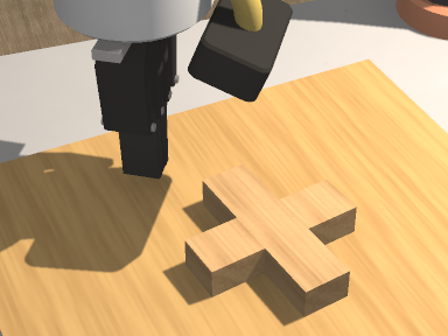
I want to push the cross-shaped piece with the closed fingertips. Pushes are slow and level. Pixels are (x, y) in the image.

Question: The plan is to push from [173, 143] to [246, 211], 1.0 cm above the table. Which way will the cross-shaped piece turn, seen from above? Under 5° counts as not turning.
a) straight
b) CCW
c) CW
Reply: a
